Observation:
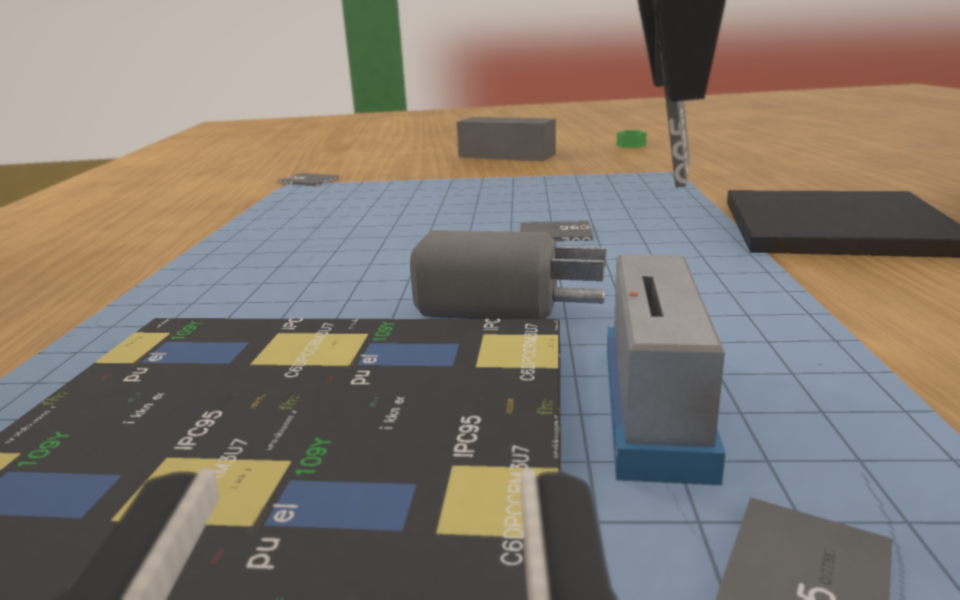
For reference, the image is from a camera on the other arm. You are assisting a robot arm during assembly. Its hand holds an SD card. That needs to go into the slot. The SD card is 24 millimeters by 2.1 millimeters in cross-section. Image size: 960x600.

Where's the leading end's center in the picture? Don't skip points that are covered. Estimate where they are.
(683, 172)

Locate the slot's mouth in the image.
(652, 295)

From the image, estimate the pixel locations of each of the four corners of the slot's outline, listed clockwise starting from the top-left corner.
(641, 276), (652, 276), (663, 317), (651, 316)

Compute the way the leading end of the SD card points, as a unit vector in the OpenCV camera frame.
[0.21, 0.91, 0.35]

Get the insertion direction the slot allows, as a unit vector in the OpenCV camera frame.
[0.04, 0.92, 0.38]

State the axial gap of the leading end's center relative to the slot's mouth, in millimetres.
28.4

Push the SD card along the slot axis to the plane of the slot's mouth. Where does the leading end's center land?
(674, 298)

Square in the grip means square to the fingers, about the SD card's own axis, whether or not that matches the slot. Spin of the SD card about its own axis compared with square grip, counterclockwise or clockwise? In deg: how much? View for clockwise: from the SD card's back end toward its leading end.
10° clockwise

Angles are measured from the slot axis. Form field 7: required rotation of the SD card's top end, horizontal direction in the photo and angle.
Right, 10°

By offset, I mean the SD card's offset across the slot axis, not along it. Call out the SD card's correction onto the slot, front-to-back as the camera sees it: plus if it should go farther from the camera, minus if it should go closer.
+1.3 mm

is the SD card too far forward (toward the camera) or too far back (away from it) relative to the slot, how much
too far forward, 1.3 mm

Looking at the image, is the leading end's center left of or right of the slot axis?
right

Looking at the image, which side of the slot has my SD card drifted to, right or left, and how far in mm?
Right, 4.9 mm

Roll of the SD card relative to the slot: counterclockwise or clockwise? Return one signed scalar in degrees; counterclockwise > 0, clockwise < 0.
-10
